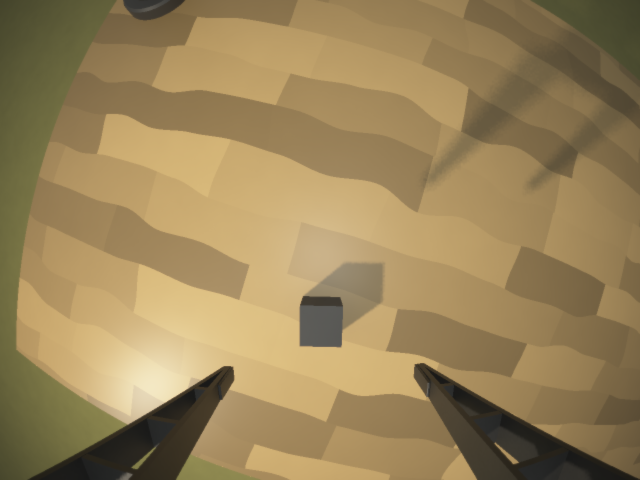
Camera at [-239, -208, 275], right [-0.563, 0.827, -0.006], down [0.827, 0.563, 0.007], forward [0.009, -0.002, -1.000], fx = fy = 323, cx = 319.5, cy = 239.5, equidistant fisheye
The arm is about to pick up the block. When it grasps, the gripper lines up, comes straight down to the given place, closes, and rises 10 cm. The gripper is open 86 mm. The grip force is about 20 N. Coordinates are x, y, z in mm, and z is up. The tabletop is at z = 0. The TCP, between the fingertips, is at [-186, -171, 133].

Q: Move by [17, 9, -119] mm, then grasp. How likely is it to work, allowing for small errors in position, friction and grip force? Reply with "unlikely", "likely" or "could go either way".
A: could go either way
